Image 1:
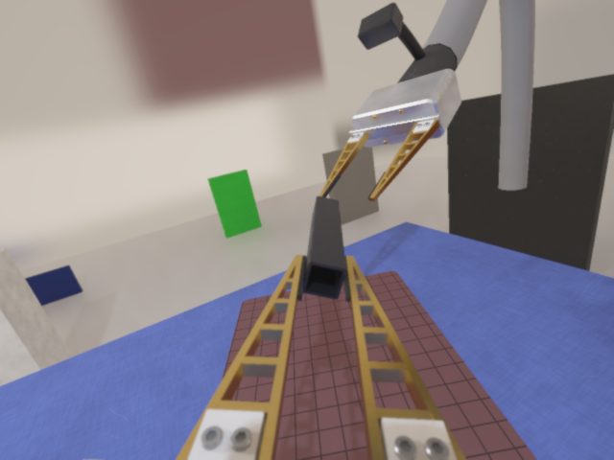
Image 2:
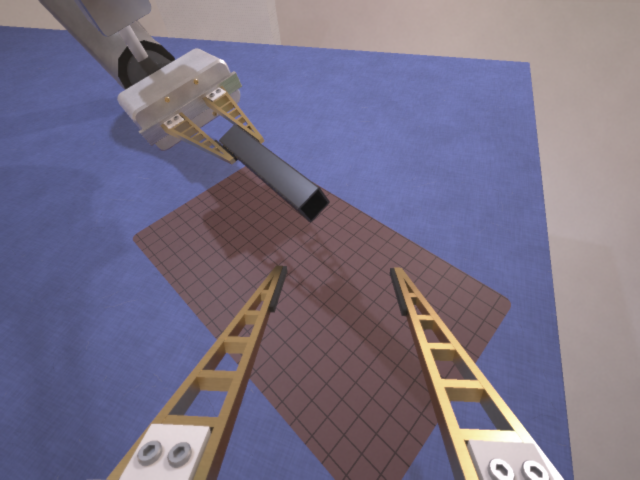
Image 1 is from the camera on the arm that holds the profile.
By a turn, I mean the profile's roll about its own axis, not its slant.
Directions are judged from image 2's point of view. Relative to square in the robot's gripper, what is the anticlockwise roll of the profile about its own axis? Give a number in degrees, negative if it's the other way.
12
